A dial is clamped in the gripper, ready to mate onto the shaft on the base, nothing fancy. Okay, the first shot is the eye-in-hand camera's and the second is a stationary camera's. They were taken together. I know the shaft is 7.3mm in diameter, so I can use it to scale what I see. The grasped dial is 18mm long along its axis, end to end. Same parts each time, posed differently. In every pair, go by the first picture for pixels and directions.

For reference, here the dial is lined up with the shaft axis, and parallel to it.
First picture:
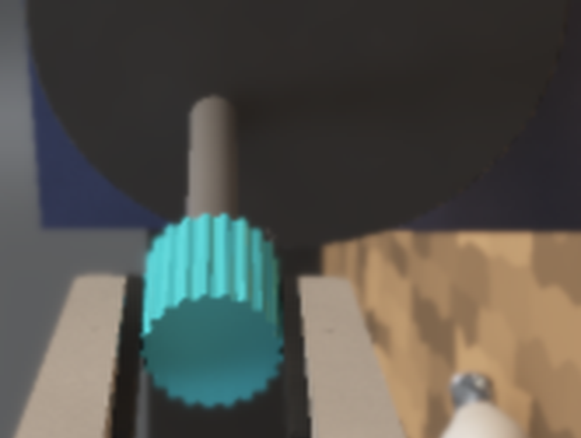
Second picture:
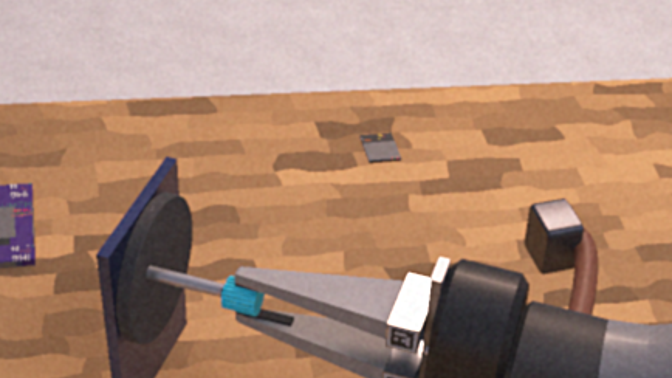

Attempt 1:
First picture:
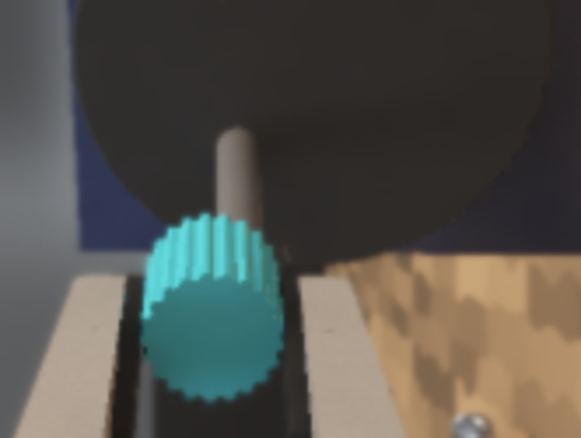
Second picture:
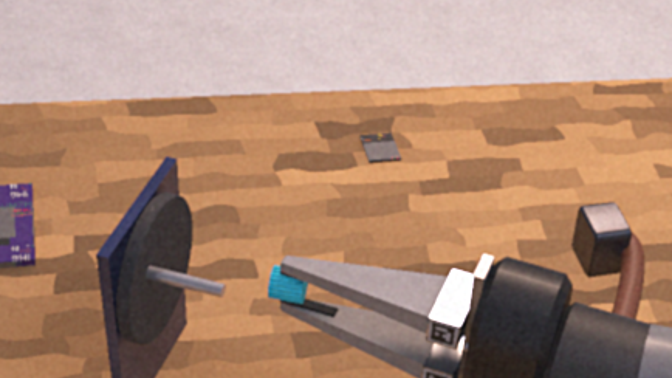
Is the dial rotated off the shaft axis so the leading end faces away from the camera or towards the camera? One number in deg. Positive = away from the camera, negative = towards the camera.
5
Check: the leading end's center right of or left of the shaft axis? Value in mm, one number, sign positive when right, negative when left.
-4.1
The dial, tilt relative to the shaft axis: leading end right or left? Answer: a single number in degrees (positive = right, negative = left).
0
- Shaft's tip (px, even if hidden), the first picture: [241, 262]
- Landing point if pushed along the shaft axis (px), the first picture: [213, 196]

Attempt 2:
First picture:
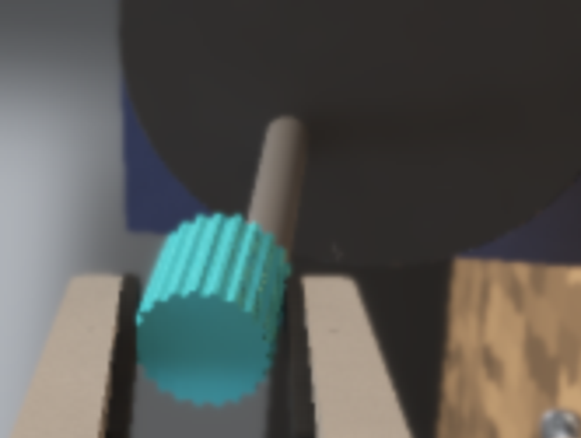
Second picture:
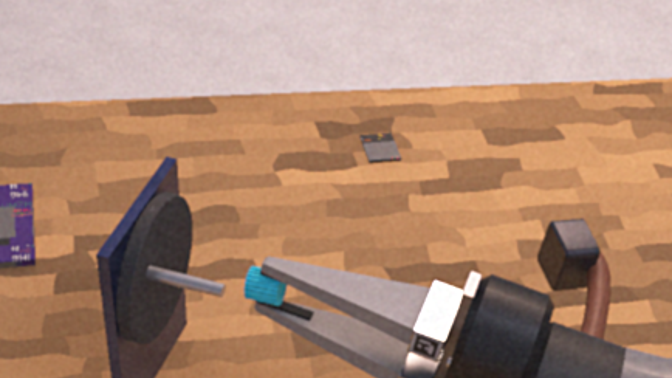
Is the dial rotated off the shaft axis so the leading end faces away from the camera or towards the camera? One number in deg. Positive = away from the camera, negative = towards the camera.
-1
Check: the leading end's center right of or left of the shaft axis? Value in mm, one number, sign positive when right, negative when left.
-5.0
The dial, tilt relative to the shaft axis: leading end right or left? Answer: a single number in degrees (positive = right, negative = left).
2
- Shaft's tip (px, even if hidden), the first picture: [262, 268]
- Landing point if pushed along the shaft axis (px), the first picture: [236, 223]
